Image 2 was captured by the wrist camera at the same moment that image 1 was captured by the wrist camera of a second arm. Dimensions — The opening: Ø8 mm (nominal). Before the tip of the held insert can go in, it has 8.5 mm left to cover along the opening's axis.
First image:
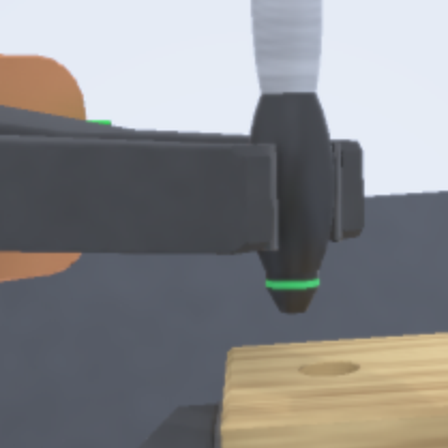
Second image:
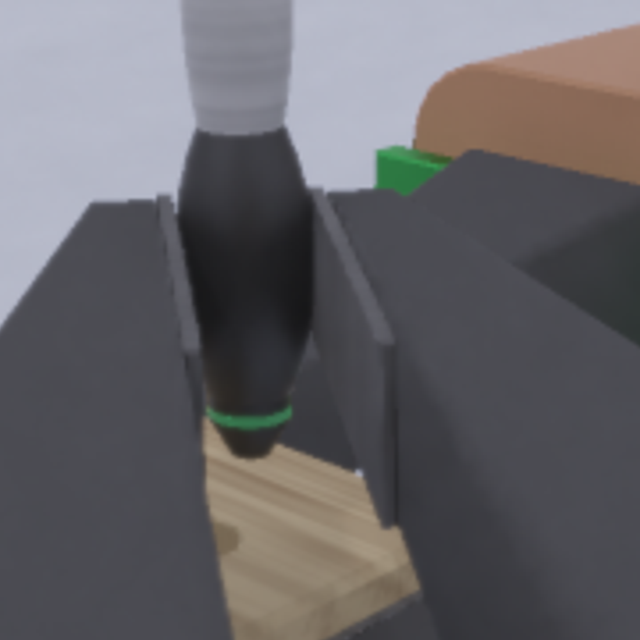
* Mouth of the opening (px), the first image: (328, 368)
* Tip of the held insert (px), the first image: (292, 311)
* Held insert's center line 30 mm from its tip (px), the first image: (288, 76)
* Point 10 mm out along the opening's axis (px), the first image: (324, 295)
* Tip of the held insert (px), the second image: (250, 451)
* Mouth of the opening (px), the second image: (193, 536)
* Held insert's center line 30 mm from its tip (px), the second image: (239, 99)
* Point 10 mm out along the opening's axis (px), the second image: (196, 425)
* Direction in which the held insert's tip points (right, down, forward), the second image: [0.05, 0.98, 0.21]
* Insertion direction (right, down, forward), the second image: [-0.01, 0.98, 0.21]
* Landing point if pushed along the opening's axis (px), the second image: (247, 546)
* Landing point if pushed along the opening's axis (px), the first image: (296, 374)
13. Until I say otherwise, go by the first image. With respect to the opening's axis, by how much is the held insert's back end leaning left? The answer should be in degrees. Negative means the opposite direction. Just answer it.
-2
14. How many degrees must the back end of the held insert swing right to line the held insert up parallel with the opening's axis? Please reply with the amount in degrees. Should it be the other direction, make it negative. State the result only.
-2
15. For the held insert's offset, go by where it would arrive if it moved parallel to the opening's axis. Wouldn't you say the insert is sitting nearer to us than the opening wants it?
Yes
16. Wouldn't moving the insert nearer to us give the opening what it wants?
No
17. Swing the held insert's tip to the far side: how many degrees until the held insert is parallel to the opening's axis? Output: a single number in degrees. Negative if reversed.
3
